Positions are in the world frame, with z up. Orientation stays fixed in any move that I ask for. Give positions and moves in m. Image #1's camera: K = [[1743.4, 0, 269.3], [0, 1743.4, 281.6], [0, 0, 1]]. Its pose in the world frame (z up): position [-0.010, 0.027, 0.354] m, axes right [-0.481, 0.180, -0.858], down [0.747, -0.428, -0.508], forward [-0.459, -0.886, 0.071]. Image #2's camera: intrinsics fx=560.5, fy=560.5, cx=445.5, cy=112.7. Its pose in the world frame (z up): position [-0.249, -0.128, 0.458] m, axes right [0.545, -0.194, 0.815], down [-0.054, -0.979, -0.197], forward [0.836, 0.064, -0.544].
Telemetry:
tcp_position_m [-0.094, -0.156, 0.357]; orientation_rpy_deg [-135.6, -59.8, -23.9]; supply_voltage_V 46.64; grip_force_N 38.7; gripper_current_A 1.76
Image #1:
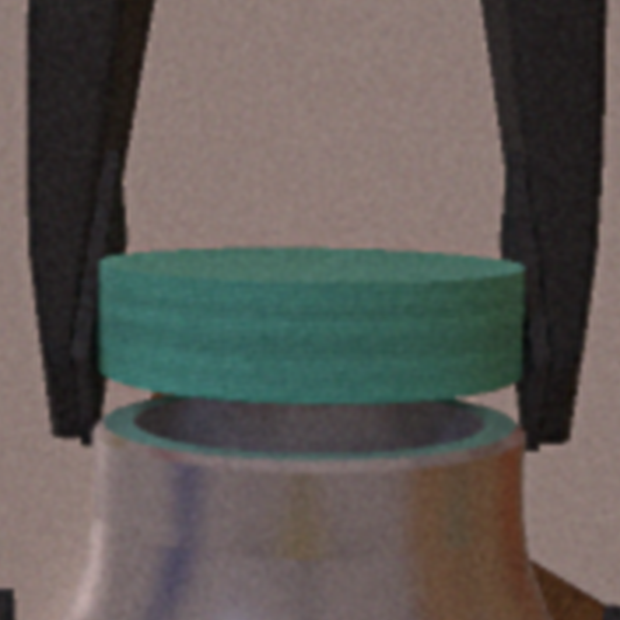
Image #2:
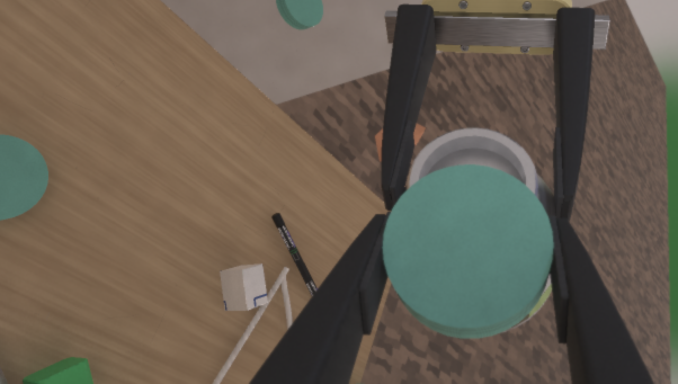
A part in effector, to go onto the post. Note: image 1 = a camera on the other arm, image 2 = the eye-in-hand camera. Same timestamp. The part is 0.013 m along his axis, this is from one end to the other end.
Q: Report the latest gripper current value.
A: 1.76 A
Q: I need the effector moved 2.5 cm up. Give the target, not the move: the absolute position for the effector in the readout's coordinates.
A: [-0.094, -0.156, 0.382]
